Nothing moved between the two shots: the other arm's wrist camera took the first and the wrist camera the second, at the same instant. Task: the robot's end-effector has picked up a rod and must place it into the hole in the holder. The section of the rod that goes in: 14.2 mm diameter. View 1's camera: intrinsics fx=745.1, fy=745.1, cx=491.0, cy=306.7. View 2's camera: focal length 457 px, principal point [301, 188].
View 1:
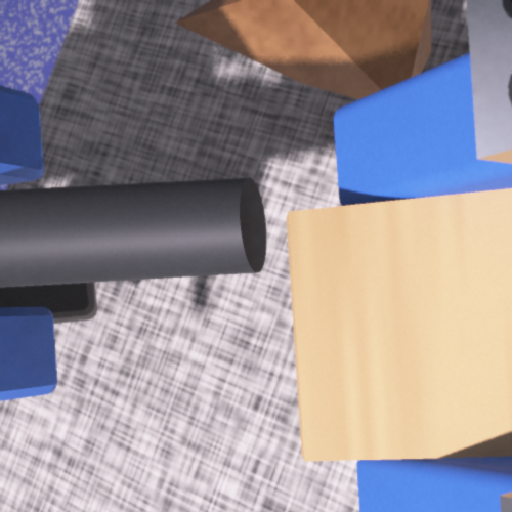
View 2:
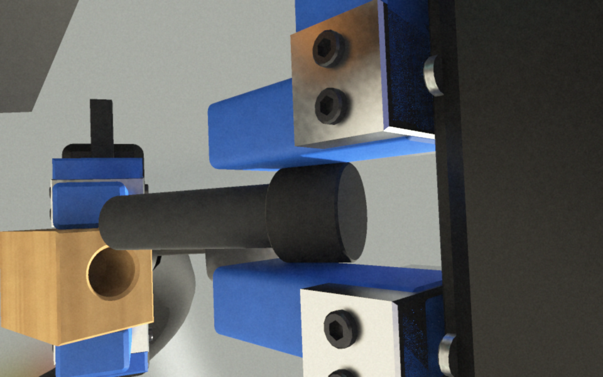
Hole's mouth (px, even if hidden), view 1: [334, 315]
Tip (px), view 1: [254, 225]
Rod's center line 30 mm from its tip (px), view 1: [48, 236]
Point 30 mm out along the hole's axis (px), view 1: [142, 328]
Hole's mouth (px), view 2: [114, 271]
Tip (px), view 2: [120, 222]
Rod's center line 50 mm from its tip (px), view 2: [294, 214]
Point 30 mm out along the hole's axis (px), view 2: [178, 278]
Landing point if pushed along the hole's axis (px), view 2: [92, 223]
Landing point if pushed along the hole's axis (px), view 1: [346, 216]
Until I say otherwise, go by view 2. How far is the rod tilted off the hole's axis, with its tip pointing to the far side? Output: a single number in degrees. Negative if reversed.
-14
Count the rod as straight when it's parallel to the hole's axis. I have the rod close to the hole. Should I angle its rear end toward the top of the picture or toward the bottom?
Bottom
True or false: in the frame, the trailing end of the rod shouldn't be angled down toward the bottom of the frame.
False
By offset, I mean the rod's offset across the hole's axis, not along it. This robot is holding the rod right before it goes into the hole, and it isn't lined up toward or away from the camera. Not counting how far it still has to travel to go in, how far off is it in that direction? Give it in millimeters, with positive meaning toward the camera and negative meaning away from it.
+8.0 mm
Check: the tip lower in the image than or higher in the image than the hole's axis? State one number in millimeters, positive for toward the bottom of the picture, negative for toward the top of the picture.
-13.3
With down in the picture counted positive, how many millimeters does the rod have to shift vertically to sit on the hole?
13.3 mm
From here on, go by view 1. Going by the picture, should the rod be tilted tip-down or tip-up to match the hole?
tip-up
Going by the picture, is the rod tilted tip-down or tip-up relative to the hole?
tip-down
